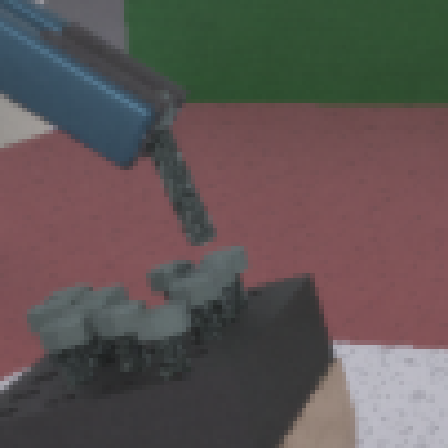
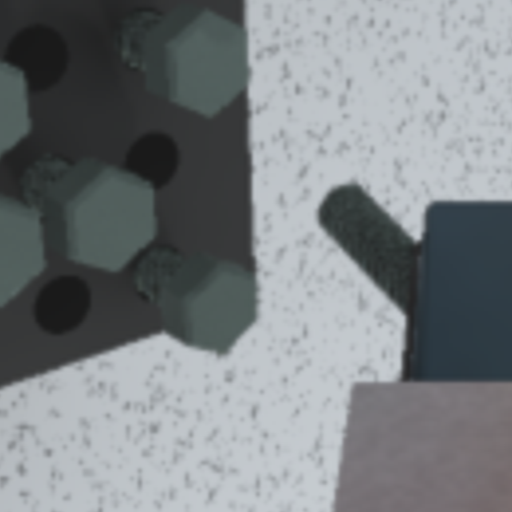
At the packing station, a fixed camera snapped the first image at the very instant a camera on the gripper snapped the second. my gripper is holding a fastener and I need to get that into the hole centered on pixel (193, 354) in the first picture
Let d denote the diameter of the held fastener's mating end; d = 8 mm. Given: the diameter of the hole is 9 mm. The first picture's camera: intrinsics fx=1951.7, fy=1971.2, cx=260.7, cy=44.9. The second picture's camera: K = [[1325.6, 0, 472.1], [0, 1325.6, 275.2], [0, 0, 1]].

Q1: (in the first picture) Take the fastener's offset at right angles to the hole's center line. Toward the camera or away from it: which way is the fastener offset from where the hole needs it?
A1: Toward
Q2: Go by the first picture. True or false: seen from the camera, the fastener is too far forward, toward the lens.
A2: True
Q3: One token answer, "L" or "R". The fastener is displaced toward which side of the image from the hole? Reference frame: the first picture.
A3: R
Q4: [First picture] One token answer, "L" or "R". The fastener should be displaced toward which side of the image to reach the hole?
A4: L
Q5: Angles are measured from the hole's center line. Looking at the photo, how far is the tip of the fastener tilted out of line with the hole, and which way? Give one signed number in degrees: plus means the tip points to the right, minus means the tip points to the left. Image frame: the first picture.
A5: 9°
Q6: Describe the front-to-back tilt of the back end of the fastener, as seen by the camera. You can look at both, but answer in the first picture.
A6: Leaning toward the camera
